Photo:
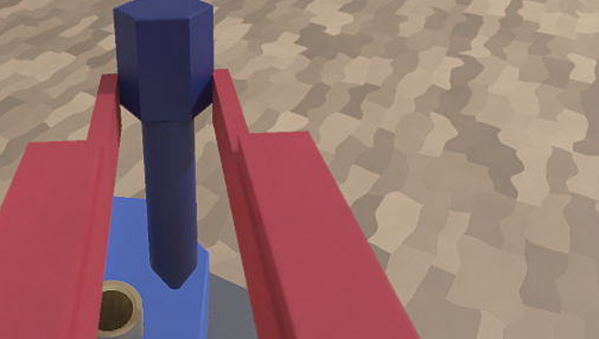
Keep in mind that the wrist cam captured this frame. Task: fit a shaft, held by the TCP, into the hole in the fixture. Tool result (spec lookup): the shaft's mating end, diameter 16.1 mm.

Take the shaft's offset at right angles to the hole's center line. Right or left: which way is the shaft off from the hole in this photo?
It's off to the right.
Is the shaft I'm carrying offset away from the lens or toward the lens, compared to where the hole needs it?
It's offset toward the lens.
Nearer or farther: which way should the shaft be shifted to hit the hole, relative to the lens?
Farther
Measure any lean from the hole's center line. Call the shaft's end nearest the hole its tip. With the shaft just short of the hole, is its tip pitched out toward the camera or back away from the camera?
Out toward the camera
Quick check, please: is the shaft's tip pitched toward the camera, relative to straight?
Yes
